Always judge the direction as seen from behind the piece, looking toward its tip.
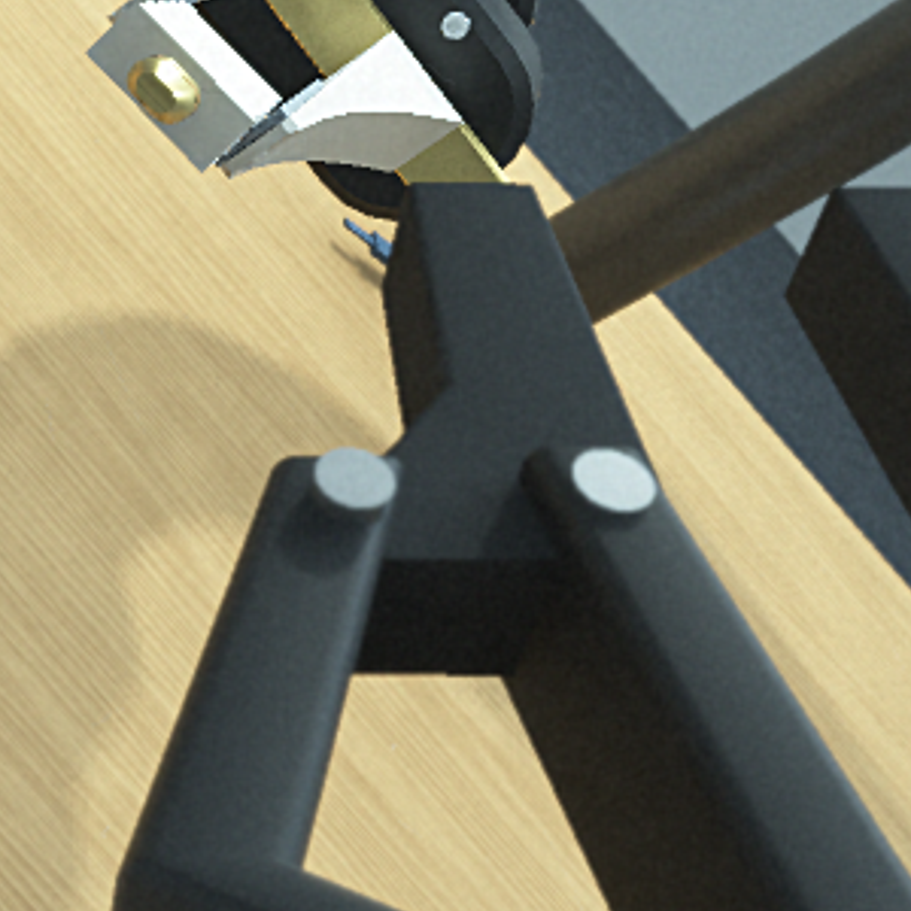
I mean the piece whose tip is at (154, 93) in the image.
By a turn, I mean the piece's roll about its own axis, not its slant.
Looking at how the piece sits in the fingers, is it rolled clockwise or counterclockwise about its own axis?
clockwise
